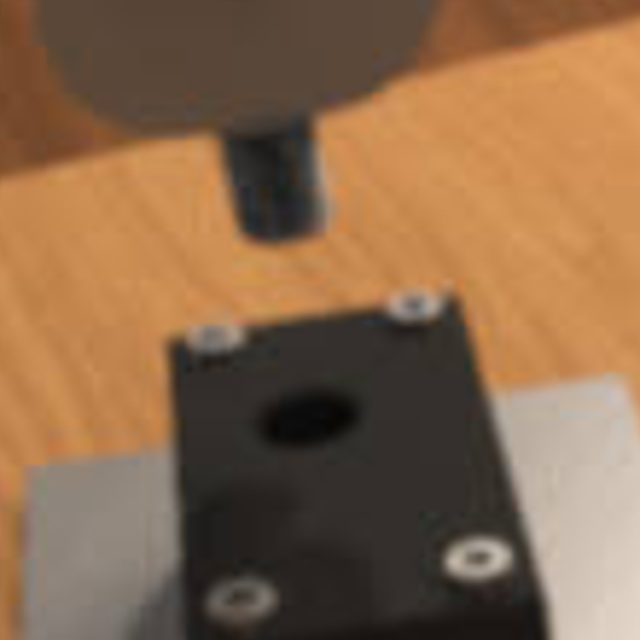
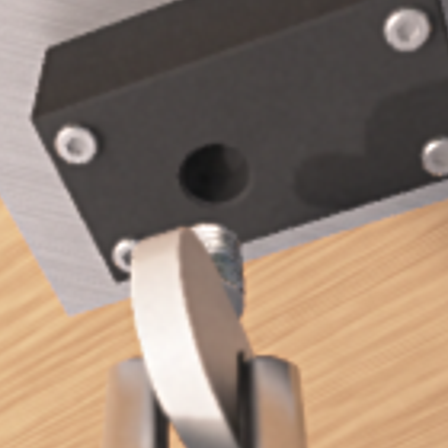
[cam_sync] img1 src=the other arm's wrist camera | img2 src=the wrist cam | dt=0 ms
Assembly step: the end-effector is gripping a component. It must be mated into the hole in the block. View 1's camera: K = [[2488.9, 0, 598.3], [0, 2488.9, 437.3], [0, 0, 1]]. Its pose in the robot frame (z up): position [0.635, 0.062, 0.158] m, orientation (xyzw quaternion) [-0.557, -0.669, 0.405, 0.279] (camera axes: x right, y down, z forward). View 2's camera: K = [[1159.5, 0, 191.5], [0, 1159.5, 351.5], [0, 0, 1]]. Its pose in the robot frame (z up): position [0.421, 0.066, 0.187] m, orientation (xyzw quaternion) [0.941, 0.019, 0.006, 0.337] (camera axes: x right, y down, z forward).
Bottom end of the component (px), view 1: (286, 225)
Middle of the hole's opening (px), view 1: (306, 417)
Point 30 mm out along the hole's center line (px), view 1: (263, 152)
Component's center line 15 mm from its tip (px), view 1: (258, 86)
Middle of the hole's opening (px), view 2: (216, 176)
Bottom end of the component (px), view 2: (207, 250)
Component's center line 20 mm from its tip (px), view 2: (209, 343)
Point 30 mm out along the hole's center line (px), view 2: (219, 290)
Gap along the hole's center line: 21 mm
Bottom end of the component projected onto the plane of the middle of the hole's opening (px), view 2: (206, 173)
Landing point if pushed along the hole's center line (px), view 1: (315, 409)

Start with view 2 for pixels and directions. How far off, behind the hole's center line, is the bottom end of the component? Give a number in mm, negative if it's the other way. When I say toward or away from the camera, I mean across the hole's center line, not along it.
-1

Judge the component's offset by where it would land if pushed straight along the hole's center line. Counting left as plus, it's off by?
2 mm

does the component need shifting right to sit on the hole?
yes

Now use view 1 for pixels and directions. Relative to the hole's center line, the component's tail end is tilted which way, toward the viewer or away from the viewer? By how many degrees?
Away, 0.7 deg

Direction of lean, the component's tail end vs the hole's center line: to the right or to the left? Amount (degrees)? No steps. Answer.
Left, 2.2 deg

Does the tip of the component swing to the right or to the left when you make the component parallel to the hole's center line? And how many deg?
Left, 2.2 deg
